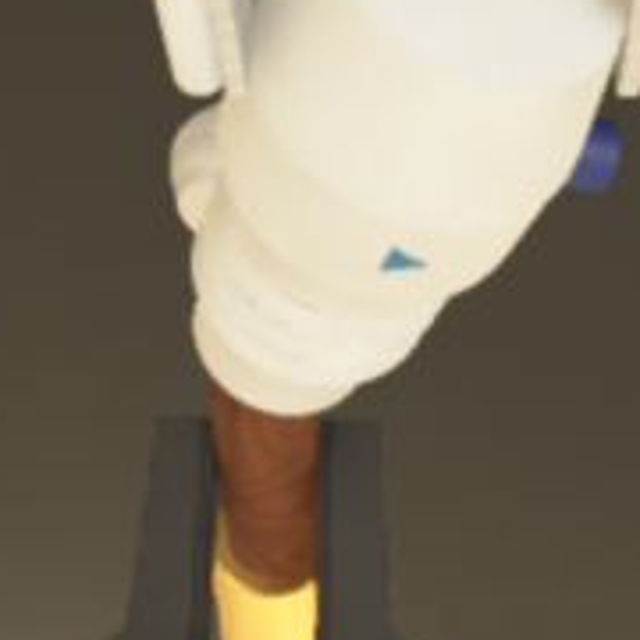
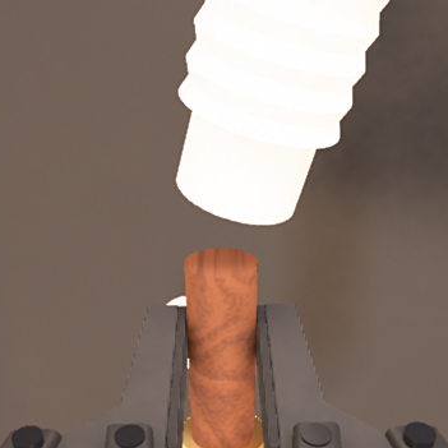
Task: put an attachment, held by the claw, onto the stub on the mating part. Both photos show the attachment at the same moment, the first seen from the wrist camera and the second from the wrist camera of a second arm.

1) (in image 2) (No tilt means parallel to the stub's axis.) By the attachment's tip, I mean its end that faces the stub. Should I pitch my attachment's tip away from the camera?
No.
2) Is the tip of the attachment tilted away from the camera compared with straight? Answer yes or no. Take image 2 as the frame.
yes
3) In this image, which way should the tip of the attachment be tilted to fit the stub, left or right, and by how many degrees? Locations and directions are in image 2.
Right, 15 degrees
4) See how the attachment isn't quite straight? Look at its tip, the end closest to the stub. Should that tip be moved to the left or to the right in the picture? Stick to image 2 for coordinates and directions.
Right
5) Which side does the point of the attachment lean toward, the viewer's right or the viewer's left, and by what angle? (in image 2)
The viewer's left, 15°
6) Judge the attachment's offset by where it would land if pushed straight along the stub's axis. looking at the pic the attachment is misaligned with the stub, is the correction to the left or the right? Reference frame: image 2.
to the left
